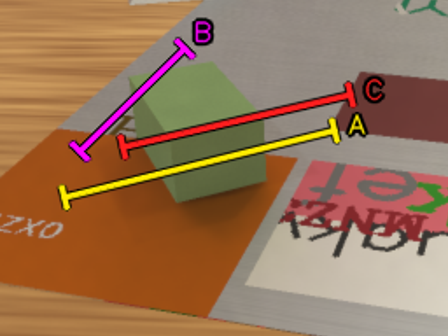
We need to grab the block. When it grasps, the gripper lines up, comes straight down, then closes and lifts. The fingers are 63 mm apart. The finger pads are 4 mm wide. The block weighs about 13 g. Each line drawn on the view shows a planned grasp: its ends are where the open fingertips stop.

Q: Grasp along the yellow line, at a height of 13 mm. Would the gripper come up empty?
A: Yes
